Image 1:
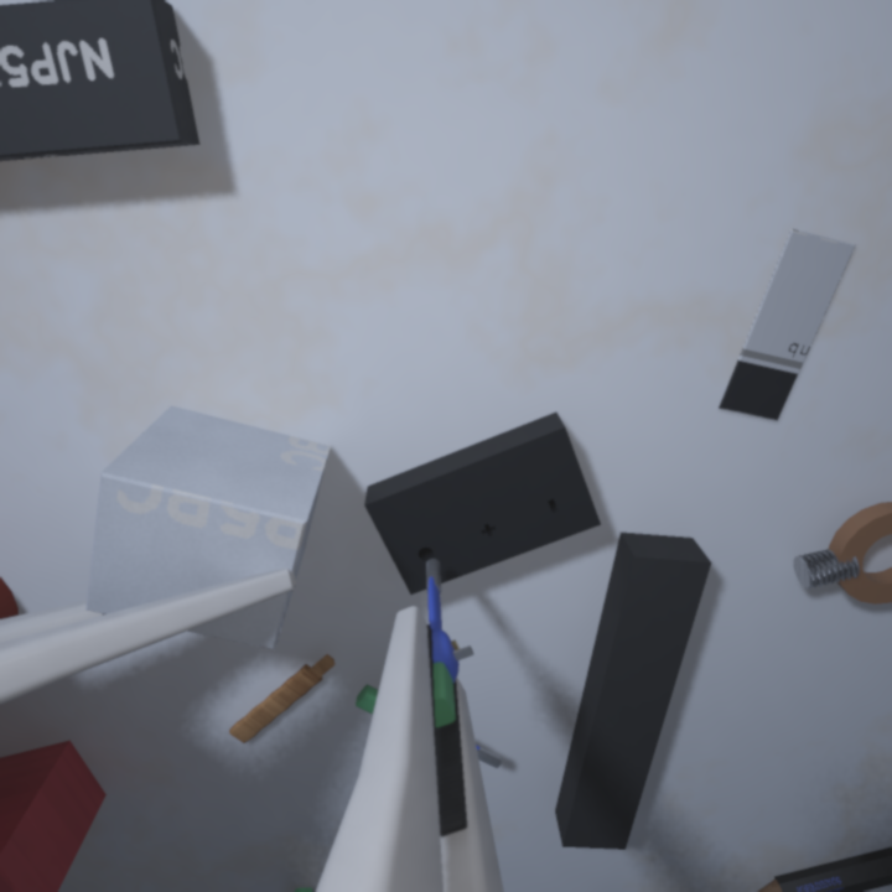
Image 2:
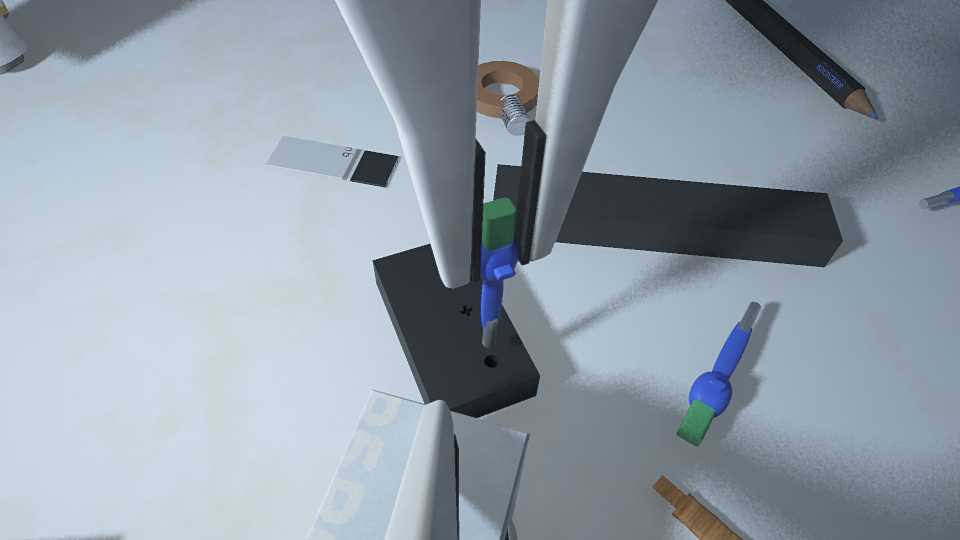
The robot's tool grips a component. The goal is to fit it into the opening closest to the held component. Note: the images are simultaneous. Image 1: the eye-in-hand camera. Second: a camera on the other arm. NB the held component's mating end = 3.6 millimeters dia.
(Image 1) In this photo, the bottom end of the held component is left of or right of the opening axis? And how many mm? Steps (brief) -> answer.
Leading end at [433, 564], opening at [426, 553]
Gap along the axis ≈ 6.8 mm
Pushed straight in, it lands at [432, 550]
Its miss has a component of 6.7 px right
Scale that way ≈ 3.71 px/mm
Offset = 6.7 / 3.71 = 1.8 mm
=> Right, 1.8 mm

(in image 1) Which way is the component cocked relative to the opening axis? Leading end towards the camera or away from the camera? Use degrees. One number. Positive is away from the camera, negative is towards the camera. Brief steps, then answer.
Leading end at [433, 564]
50 mm back along its center line: [438, 706]
If it were straight, that would be at [438, 706]
The difference has a component of 0.0 px away from the camera
At about 4.07 px/mm, that's 0.0 / 4.07 = 0.0 mm
Its tail end leans asin(0.0 / 50) = 0° that way
=> 0

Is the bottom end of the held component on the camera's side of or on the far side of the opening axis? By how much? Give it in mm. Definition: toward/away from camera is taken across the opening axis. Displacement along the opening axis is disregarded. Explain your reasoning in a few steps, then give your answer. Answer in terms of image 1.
Image 1: leading end at [433, 564], opening at [426, 553]
Image 2: leading end at [489, 342], opening at [491, 361]
Let g be the gap along the axis, d the offset away from image 1's camera, and s the offset to the right in image 1
s ≈ 1.8 mm
In image 1 it looks 2.7 mm out along the axis: 0.52 g + 0.85 d - 0.01 s = 2.7
In image 2 it looks -1.1 mm across the axis (right is positive): 0.99 d - 0.1 s = -1.1
Solving: g = 6.7 mm, d = -0.9 mm
=> Camera's side, 0.9 mm
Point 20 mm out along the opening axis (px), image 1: [426, 597]
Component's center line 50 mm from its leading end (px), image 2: [498, 213]
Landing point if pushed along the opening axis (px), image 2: [488, 355]

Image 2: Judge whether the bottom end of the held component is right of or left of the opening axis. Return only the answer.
Left

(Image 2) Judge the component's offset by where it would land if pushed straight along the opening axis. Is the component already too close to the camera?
No

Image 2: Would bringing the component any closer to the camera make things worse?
No
